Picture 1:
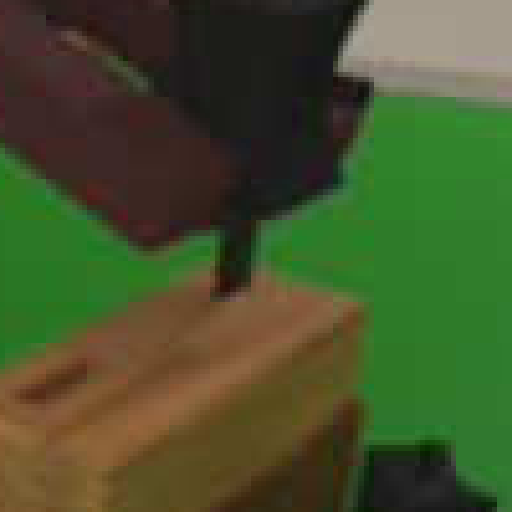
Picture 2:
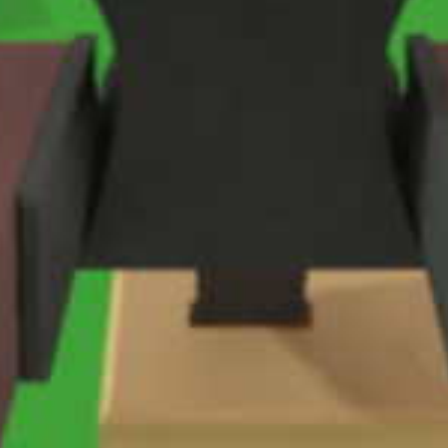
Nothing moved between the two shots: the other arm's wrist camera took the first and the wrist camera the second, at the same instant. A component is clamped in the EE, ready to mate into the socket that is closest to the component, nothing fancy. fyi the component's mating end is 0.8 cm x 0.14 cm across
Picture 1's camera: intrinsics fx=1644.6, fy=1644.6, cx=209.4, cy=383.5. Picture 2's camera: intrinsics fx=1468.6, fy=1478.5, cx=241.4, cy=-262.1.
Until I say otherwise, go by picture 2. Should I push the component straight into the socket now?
Yes. It's lined up and straight, so push it straight in.
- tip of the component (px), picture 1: [232, 287]
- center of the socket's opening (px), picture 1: [232, 288]
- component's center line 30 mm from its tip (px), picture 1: [260, 66]
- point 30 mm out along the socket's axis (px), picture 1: [259, 67]
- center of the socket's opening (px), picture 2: [251, 314]
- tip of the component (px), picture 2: [251, 312]
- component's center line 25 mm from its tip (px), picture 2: [250, 41]
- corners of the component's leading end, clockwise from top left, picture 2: [196, 305], [305, 305], [305, 320], [196, 320]
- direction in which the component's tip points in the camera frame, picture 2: [0.00, 0.88, 0.47]
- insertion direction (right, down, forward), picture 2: [0.00, 0.88, 0.47]
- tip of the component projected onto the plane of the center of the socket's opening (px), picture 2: [251, 314]
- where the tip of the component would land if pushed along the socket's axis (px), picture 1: [232, 288]
